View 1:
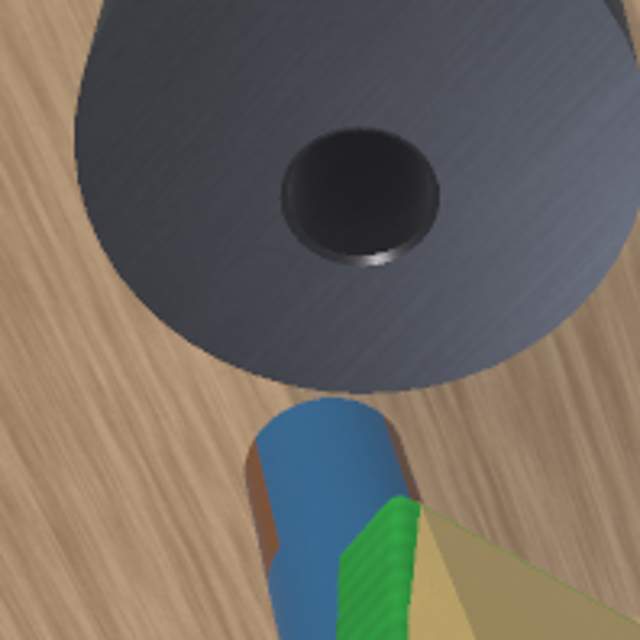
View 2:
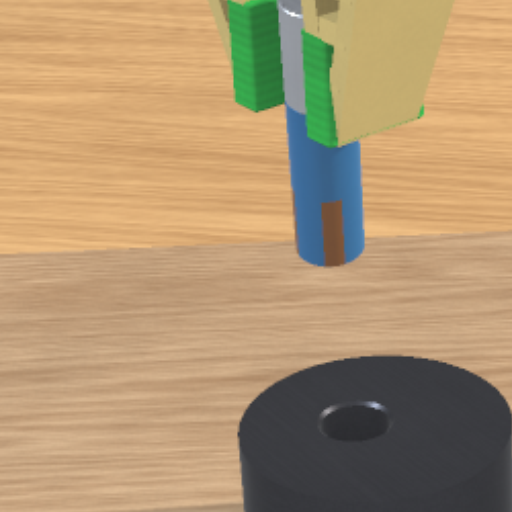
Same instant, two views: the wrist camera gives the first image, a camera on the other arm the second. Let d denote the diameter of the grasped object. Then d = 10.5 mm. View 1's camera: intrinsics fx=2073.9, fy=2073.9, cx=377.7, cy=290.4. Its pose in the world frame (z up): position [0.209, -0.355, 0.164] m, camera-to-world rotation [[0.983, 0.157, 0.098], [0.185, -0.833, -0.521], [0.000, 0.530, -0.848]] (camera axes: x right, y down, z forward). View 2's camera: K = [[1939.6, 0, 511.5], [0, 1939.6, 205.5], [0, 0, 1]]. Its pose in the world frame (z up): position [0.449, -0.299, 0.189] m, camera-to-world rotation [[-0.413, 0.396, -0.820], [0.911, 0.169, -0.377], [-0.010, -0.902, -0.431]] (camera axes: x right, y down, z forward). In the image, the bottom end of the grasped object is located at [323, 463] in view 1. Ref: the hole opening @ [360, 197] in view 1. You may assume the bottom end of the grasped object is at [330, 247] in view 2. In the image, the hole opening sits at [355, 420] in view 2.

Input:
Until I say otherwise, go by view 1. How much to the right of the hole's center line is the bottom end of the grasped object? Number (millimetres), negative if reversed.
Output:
-2.0

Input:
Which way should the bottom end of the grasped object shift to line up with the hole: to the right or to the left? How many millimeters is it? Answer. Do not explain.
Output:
Right, 2.0 mm

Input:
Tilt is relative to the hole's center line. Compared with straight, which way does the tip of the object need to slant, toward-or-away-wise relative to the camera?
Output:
Toward the camera

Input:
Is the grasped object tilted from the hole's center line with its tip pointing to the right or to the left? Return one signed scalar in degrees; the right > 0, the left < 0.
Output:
-10

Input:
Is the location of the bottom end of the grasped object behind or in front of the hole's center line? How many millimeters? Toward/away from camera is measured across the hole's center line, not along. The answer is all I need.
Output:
Behind, 3.4 mm

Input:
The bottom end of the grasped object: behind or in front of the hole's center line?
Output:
Behind

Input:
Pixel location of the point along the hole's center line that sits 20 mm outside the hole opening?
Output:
[357, 342]

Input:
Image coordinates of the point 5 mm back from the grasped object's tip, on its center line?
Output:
[336, 506]

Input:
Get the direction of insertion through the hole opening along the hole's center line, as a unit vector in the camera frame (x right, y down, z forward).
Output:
[0.00, -0.53, 0.85]

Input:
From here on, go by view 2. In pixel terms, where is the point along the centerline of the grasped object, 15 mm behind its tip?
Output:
[325, 167]

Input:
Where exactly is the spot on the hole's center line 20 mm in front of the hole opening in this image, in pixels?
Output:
[349, 309]

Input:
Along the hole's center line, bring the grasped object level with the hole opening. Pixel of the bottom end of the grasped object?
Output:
[339, 411]

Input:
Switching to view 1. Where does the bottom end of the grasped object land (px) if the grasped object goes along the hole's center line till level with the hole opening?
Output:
[332, 235]
